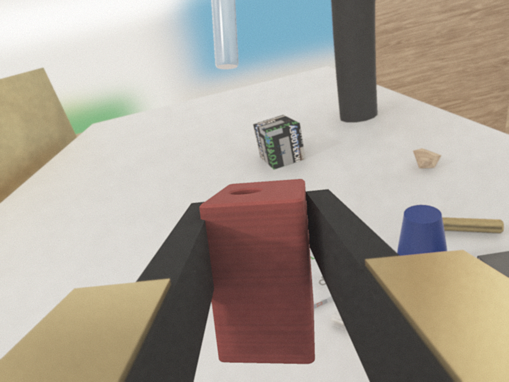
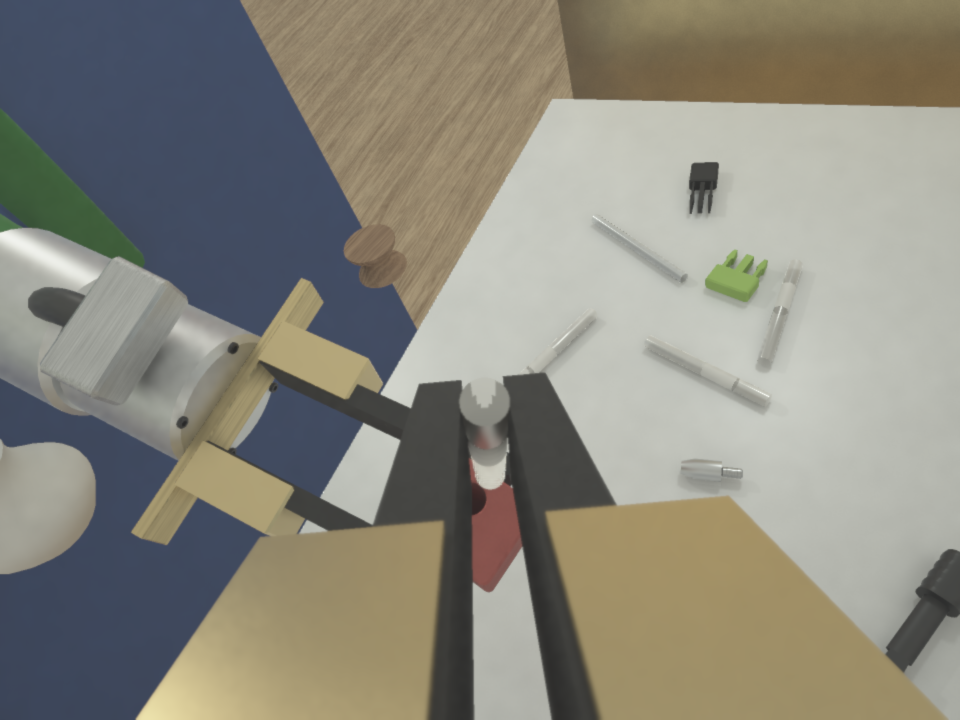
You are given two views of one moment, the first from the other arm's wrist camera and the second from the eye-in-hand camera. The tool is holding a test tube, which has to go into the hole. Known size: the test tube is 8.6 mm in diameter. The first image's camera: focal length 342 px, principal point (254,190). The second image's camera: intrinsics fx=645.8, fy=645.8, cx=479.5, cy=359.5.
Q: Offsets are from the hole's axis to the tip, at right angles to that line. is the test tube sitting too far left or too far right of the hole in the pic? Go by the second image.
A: too far right
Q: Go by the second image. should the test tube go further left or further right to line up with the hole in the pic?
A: further left
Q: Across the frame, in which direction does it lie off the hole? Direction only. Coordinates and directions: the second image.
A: right
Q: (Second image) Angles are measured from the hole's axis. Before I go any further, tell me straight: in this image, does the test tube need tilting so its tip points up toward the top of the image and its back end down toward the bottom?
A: No
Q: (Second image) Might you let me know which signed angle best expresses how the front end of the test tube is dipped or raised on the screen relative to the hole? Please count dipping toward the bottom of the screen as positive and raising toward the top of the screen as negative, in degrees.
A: -3°
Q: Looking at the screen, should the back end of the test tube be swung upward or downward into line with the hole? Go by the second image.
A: upward
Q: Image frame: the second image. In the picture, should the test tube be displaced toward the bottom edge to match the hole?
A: No
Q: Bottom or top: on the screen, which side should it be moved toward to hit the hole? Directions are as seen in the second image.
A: top
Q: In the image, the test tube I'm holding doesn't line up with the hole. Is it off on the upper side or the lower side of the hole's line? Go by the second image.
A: lower
